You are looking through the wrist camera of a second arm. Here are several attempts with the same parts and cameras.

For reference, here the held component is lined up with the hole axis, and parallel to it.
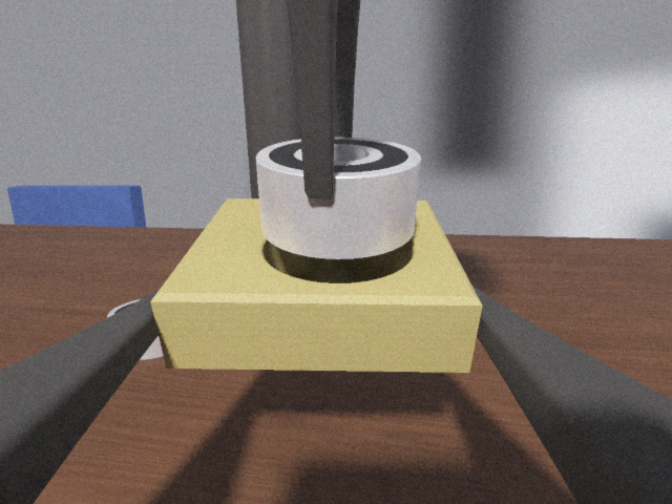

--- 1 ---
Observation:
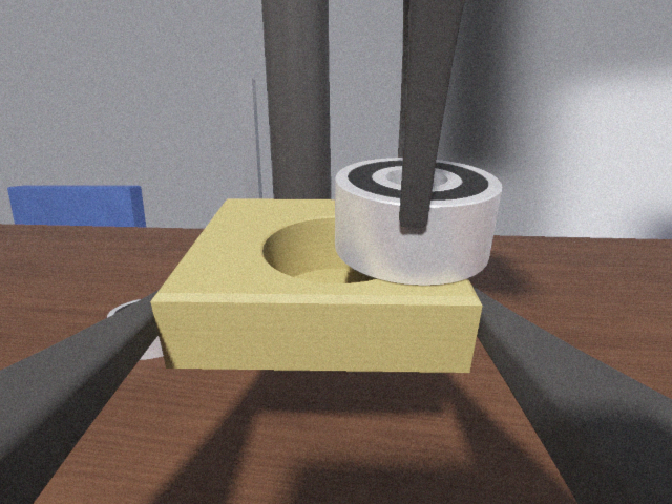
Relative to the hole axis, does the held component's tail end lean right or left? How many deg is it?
0 degrees
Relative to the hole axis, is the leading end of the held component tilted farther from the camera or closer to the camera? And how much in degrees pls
0 degrees
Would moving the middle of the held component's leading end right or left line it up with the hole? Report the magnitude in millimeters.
Left, 18.5 mm
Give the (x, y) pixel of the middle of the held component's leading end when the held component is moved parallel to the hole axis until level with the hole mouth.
(410, 248)
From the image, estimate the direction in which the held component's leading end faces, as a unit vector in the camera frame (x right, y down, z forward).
[0.00, 0.89, 0.45]
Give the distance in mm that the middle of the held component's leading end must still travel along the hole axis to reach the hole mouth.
0.6 mm

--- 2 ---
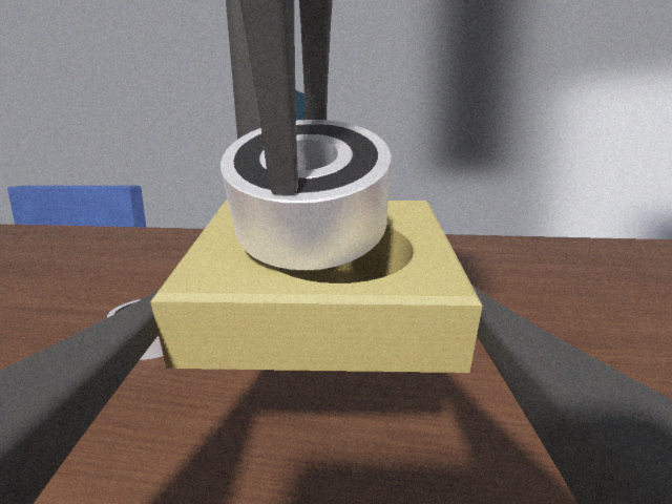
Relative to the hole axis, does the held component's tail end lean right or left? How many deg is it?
Left, 2 degrees
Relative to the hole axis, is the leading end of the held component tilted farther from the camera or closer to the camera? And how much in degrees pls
Farther, 14 degrees
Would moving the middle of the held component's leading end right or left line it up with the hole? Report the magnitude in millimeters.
Right, 6.8 mm
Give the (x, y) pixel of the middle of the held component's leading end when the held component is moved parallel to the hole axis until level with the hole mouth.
(311, 243)
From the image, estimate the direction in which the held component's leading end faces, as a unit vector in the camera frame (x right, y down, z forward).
[0.02, 0.76, 0.65]
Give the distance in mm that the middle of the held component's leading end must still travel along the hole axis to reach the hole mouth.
6.9 mm
